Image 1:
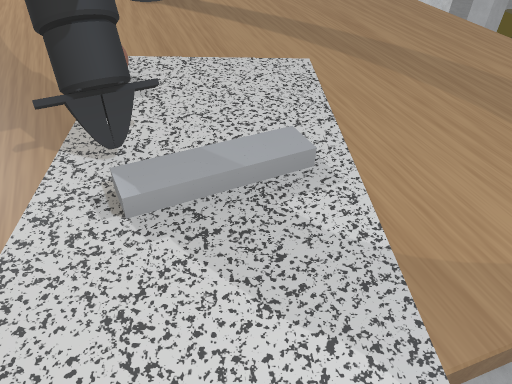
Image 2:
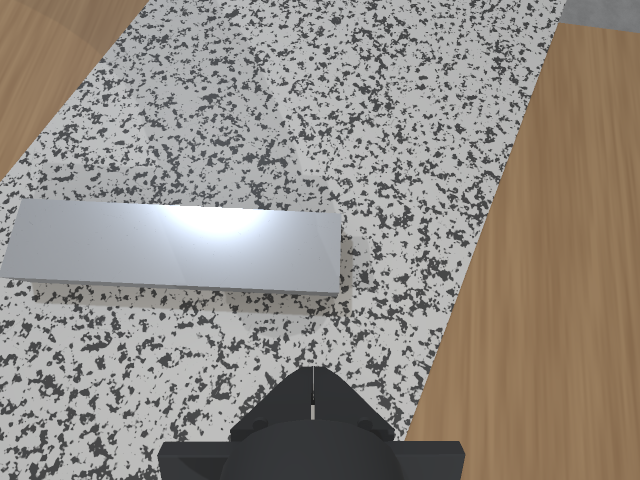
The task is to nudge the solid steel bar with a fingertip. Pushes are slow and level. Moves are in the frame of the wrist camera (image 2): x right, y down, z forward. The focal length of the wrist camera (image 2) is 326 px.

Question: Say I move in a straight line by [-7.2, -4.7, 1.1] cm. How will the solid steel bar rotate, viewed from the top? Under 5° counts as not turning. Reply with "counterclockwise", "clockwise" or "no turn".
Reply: no turn

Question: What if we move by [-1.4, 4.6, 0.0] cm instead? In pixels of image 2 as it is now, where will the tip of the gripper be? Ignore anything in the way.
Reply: [284, 462]

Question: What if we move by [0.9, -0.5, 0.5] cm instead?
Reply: [330, 354]

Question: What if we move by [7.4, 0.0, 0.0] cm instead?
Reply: [462, 369]

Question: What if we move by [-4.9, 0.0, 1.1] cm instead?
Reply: [220, 360]

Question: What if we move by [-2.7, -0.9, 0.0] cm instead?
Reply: [259, 350]
